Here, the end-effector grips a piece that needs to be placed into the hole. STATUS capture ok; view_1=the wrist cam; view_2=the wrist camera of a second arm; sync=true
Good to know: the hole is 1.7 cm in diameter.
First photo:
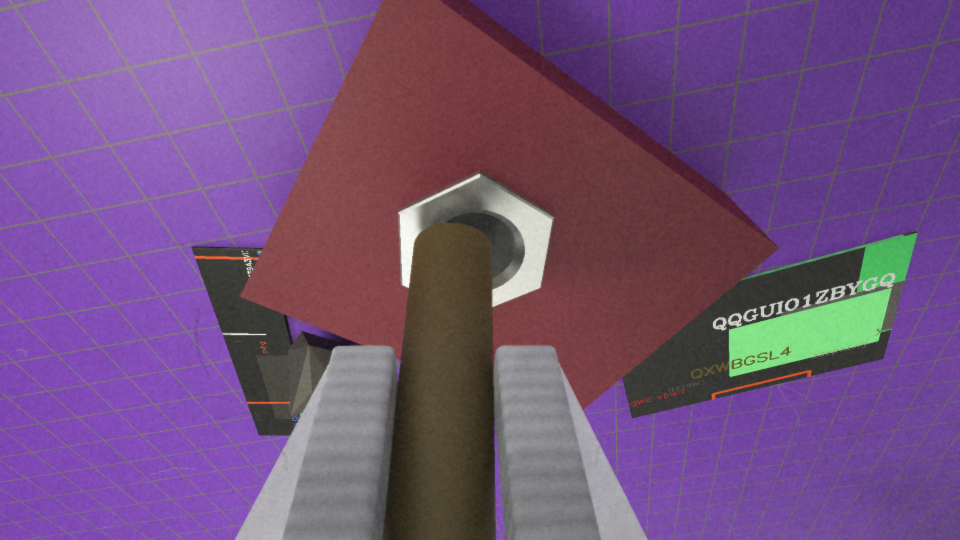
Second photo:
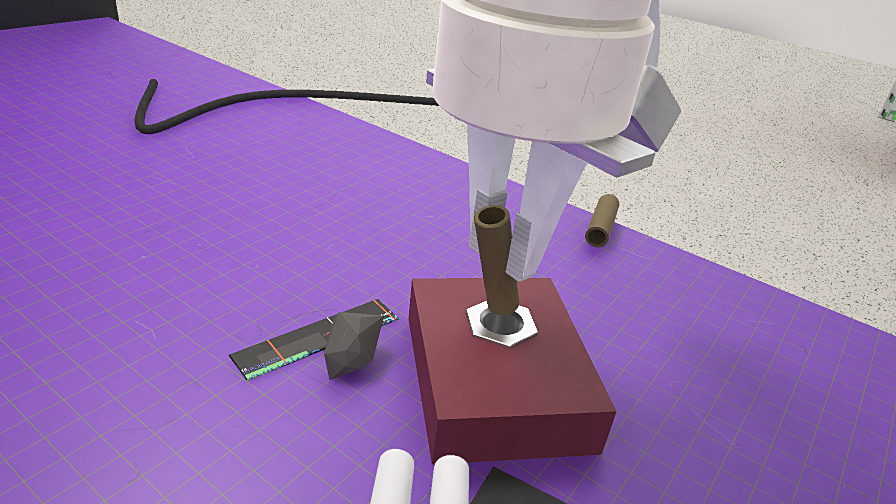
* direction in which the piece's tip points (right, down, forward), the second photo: [0.15, 0.74, 0.66]
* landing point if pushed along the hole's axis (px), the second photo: (501, 311)
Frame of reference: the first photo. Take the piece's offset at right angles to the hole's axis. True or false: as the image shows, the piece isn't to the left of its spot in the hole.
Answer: False
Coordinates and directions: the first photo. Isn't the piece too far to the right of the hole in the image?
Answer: No
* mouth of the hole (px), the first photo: (474, 253)
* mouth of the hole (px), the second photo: (501, 320)
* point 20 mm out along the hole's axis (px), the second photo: (508, 284)
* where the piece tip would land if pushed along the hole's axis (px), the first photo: (452, 235)
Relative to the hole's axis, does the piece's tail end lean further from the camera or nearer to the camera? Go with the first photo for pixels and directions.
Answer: further
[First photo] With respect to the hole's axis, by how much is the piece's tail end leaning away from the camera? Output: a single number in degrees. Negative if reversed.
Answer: 17
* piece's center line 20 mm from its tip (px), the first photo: (448, 345)
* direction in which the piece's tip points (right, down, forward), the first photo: [0.00, -0.80, 0.59]
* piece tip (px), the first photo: (452, 249)
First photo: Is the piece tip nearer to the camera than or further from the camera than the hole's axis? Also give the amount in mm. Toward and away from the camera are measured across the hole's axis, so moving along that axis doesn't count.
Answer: nearer, 4.6 mm
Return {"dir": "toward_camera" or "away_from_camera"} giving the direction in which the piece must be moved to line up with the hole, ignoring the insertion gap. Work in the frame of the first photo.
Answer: {"dir": "away_from_camera"}
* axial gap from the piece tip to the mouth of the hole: 4.9 mm
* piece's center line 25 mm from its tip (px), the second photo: (498, 263)
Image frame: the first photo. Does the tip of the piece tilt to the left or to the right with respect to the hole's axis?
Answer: right
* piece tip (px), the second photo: (503, 303)
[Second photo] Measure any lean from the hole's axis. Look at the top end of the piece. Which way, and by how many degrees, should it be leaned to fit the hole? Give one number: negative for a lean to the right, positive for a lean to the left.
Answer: -12°
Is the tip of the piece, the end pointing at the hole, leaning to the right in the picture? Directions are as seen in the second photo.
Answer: Yes
